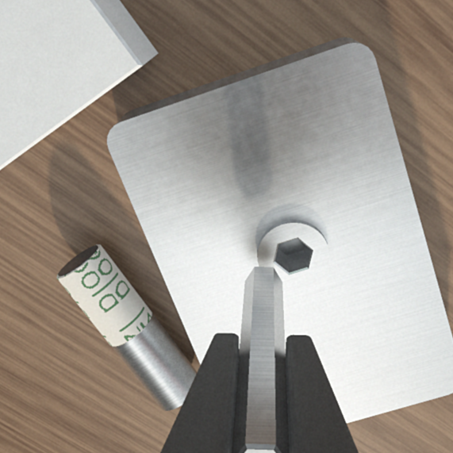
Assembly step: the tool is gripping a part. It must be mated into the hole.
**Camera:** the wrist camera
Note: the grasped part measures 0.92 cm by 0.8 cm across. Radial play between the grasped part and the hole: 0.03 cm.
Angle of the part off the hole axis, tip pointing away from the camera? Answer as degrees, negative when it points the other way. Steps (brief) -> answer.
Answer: Tip at [263, 280]
50 mm back along its center line: [260, 423]
If it were straight, that would be at [270, 418]
The difference has a component of 4.2 px away from the camera
At about 5.0 px/mm, that's 4.2 / 5.0 = 0.8 mm
Its tail end leans asin(0.8 / 50) = 1° that way, so its tip points toward the camera
=> -1
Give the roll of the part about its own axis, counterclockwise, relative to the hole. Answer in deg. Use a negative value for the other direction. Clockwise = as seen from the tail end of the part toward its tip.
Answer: -20
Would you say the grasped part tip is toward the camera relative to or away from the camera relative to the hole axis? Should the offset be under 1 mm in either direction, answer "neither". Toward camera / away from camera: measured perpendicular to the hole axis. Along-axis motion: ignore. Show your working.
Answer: Tip at [263, 280], hole at [293, 256]
Gap along the axis ≈ 7.5 mm
Pushed straight in, it lands at [263, 266]
Its miss has a component of 7.4 px away from the camera
Scale that way ≈ 3.59 px/mm
Offset = 7.4 / 3.59 = 2.1 mm
=> away
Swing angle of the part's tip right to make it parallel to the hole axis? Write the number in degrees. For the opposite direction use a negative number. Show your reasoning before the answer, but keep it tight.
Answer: Tip at [263, 280]
50 mm back along its center line: [260, 423]
If it were straight, that would be at [270, 418]
The difference has a component of 10.3 px left
At about 6.0 px/mm, that's 10.3 / 6.0 = 1.7 mm
Its tail end leans asin(1.7 / 50) = 2° that way, so its tip points right
=> -2
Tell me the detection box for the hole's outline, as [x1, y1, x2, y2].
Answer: [275, 239, 311, 272]
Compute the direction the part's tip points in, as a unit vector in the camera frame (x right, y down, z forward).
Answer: [0.04, -0.33, 0.94]
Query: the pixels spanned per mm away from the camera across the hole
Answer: 3.6
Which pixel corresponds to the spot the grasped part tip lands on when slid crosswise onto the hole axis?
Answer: [295, 269]
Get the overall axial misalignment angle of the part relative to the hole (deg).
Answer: 2
